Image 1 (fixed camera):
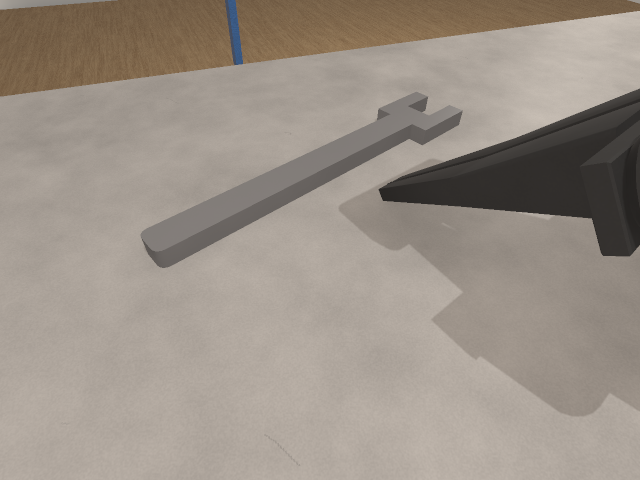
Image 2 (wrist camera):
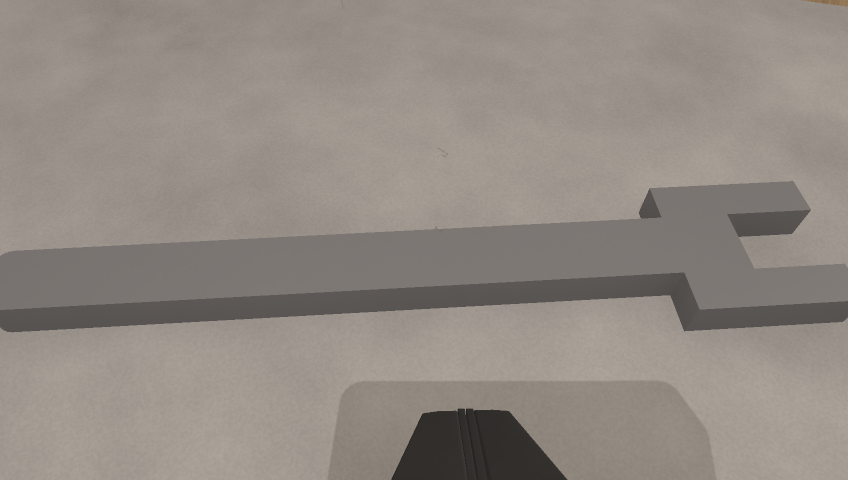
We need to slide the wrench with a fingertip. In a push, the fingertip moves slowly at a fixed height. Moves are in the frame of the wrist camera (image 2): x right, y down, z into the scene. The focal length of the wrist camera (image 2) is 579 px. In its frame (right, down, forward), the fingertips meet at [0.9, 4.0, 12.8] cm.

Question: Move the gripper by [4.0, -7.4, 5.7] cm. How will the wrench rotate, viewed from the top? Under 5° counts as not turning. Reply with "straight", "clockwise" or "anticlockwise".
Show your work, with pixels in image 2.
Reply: The push goes from [465, 421] to [578, 134].
In image 2, it goes mostly up.
The center of mass is at [455, 267].
The push's line passes right of the center of mass.
Pushing up, right of the center of mass, turns it counterclockwise.
Answer: anticlockwise

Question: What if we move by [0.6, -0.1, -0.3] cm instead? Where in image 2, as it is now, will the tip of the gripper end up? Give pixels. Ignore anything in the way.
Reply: [493, 422]

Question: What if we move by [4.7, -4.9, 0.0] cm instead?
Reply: [677, 198]
